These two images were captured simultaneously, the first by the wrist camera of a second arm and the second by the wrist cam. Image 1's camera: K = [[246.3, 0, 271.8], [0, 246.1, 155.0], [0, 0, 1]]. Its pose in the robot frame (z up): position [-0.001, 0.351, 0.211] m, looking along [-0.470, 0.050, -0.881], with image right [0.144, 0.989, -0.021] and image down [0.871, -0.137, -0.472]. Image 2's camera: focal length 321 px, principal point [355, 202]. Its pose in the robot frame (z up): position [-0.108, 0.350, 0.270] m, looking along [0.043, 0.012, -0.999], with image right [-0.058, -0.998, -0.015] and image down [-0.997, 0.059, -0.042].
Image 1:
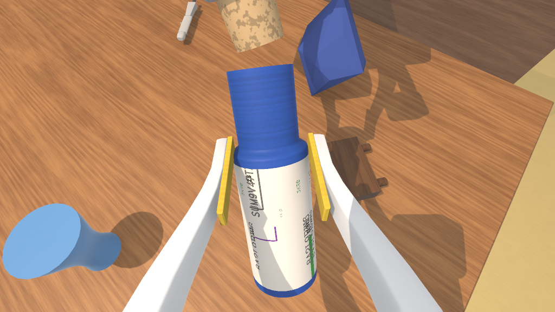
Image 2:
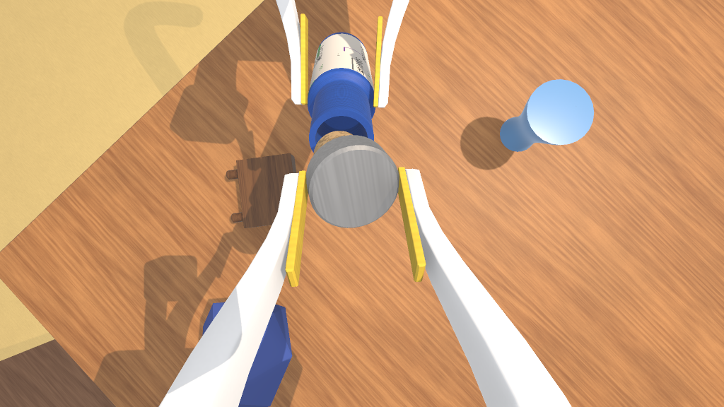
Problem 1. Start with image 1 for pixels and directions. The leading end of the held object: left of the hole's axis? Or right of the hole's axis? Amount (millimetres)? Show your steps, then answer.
Leading end at [260, 43], hole at [259, 68]
Gap along the axis ≈ 8.8 mm
Pushed straight in, it lands at [263, 67]
Its miss has a component of 3.3 px right
Scale that way ≈ 2.51 px/mm
Offset = 3.3 / 2.51 = 1.3 mm
Answer: right, 1.3 mm
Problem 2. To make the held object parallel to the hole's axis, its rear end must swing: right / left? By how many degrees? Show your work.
Leading end at [260, 43]
10 mm back along its center line: [251, 15]
If it were straight, that would be at [256, 15]
The difference has a component of 5.4 px left
At about 2.68 px/mm, that's 5.4 / 2.68 = 2.0 mm
Its rear end leans asin(2.0 / 10) = 12° that way, so its leading end points right
Answer: right, 12 degrees
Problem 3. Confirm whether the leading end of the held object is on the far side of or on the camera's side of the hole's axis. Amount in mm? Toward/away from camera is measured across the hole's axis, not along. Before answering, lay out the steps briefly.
Image 1: leading end at [260, 43], hole at [259, 68]
Image 2: leading end at [338, 155], hole at [341, 140]
Let g be the gap along the axis, d the offset away from image 1's camera, and s the offset to the right in image 1
s ≈ 1.3 mm
In image 1 it looks 8.8 mm out along the axis: 1.0 g - 0.02 d = 8.8
In image 2 it looks 5.6 mm out along the axis: 0.5 g + 0.87 d + 0.03 s = 5.6
Solving: g = 8.8 mm, d = 1.3 mm
Answer: far side, 1.3 mm
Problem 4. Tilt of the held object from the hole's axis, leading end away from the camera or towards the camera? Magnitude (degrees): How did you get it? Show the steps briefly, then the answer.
Leading end at [260, 43]
10 mm back along its center line: [251, 15]
If it were straight, that would be at [256, 15]
The difference has a component of 1.1 px towards the camera
At about 0.61 px/mm, that's 1.1 / 0.61 = 1.8 mm
Its rear end leans asin(1.8 / 10) = 10° that way, so its leading end points away from the camera
Answer: away, 10 degrees
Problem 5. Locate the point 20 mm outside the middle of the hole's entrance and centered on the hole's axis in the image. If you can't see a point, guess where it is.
[252, 11]
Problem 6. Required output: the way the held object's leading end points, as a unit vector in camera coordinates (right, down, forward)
[0.31, 0.83, 0.47]
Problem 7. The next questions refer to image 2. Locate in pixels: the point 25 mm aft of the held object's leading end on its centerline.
[352, 183]
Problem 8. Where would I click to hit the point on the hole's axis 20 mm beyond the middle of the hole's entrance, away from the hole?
[341, 168]
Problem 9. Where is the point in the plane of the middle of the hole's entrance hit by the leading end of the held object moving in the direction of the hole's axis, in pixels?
[338, 143]
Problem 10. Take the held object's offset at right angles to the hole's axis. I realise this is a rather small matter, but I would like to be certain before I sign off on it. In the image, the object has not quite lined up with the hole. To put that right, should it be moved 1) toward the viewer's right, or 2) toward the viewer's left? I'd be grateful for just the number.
1
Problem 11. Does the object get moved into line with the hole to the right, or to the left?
right
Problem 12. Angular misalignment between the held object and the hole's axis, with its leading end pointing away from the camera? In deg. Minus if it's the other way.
11
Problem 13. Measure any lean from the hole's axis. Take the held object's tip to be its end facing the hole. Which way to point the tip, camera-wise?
Toward the camera.
